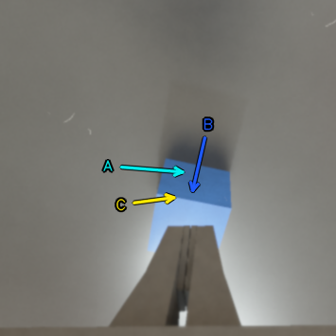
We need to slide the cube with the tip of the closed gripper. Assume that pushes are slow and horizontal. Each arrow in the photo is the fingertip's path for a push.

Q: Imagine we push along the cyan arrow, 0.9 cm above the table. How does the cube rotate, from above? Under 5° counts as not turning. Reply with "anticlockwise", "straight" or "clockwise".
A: clockwise
